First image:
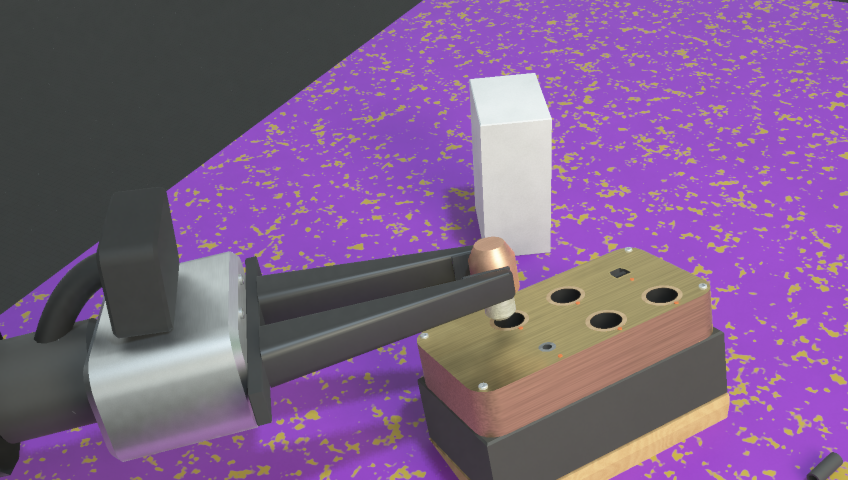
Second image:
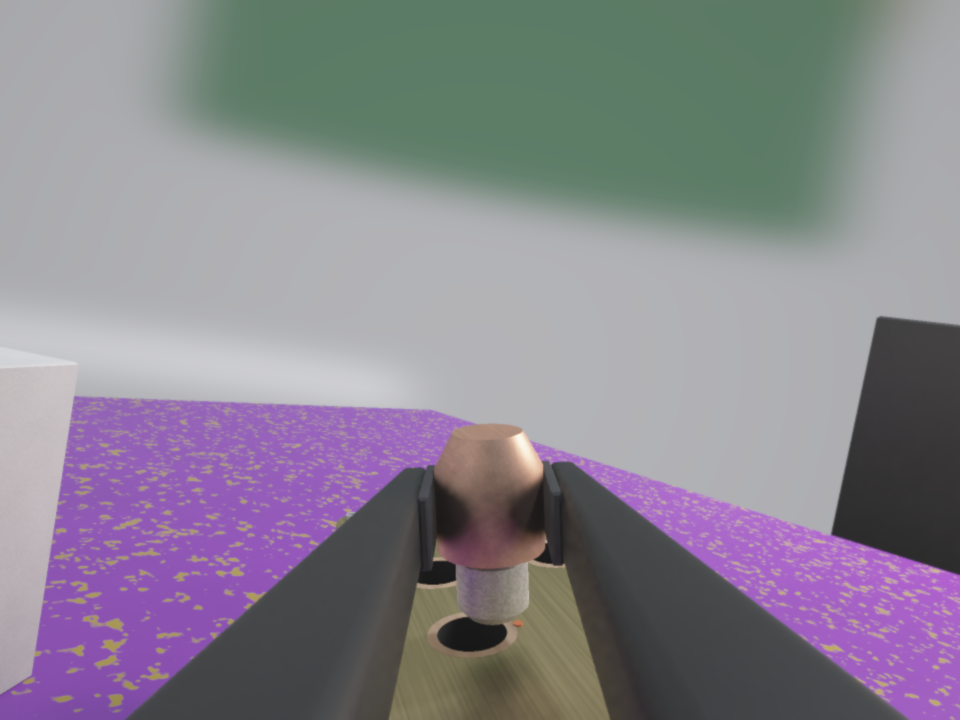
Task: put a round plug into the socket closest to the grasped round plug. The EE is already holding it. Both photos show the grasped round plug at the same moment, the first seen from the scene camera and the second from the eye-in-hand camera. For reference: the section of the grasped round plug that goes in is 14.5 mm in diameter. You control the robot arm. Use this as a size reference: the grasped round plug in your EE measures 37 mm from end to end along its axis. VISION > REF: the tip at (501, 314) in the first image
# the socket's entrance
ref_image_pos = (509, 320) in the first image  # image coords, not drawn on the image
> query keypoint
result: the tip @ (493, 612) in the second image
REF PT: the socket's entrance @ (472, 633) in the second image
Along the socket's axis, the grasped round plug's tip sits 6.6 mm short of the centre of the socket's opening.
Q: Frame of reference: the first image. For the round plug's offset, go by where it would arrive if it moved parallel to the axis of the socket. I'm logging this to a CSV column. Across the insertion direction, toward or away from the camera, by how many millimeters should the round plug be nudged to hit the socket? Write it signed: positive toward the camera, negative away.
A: -5.3

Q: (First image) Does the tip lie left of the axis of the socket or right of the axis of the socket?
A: Left

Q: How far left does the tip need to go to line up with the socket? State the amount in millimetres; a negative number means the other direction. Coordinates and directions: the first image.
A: -3.3

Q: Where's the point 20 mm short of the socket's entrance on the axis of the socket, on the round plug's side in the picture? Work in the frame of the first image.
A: (503, 283)

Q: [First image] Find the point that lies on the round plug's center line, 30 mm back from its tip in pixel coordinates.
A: (491, 258)

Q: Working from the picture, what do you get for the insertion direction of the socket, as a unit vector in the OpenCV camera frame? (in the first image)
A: [0.18, 0.89, 0.42]

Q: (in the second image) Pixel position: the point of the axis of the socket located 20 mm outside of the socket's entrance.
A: (468, 541)

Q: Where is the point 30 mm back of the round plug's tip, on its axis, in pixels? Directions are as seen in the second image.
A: (488, 467)

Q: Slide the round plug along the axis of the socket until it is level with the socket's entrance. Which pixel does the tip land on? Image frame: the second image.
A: (494, 642)

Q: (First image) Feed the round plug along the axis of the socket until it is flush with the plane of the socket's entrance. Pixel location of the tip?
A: (503, 326)
